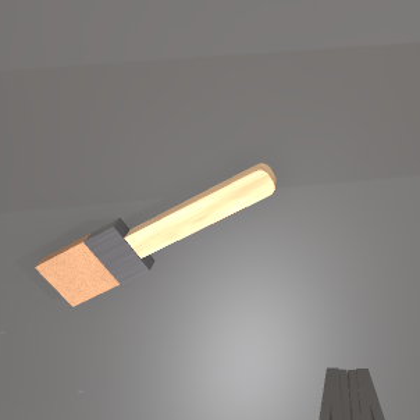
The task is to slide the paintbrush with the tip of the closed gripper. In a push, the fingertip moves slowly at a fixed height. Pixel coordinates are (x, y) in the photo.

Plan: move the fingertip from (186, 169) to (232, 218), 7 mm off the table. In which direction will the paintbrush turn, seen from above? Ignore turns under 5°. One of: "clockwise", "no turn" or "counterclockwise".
clockwise
